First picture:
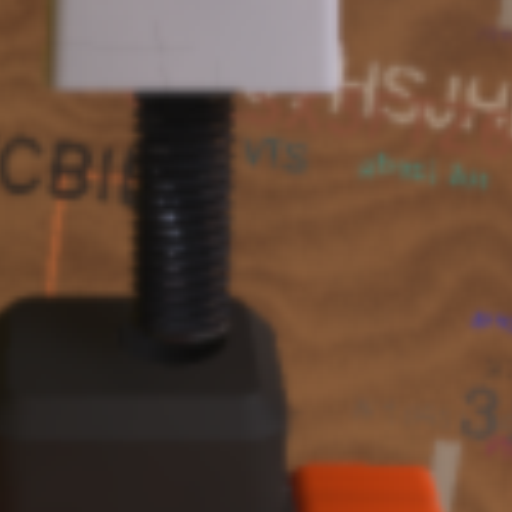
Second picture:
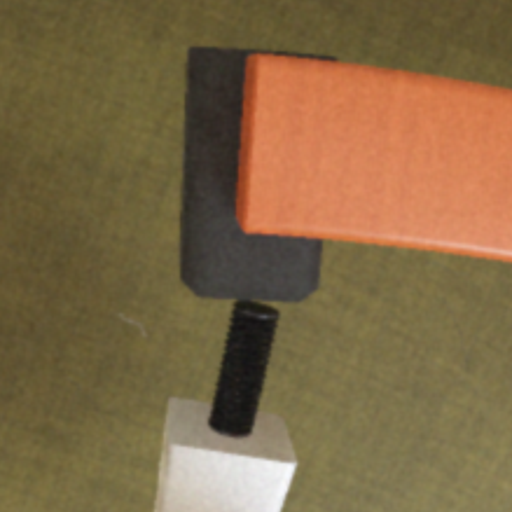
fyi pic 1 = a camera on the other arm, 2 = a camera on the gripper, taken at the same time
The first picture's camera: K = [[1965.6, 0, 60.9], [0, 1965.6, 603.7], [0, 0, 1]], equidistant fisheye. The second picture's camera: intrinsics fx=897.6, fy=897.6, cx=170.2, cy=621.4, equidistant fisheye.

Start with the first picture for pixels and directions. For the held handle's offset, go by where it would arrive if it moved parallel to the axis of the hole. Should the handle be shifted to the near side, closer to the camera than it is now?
No

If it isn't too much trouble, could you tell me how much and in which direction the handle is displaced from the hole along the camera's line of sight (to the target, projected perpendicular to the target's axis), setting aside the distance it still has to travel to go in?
2.8 mm toward the camera

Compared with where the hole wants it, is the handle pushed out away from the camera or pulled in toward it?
Pulled in

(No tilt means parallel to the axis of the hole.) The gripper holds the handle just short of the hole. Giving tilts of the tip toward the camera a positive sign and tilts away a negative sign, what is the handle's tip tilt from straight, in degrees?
+8°

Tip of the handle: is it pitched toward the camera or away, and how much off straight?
Toward, 8°
